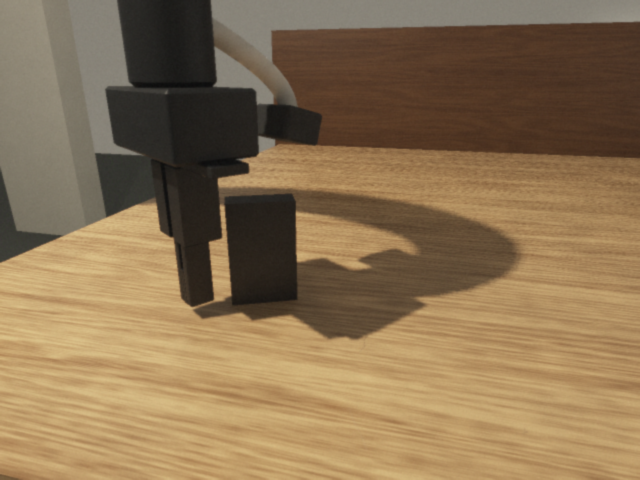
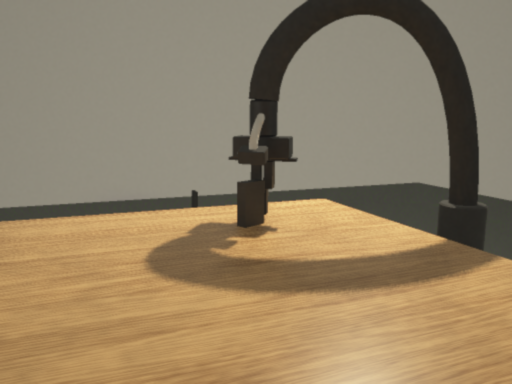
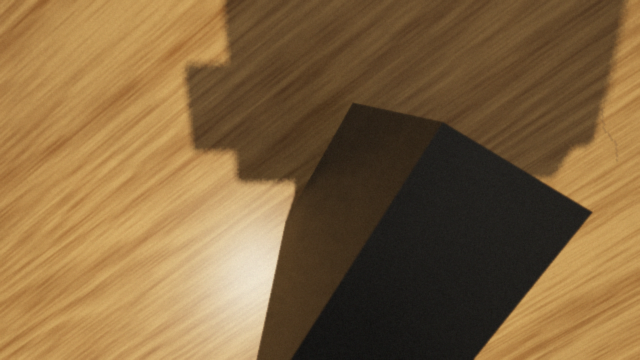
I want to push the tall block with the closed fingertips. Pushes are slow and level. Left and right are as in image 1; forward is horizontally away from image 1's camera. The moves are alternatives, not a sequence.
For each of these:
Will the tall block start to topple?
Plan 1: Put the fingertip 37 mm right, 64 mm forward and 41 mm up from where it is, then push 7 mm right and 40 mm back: Yes.
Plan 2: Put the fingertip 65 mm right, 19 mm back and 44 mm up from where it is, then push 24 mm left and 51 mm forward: Yes.
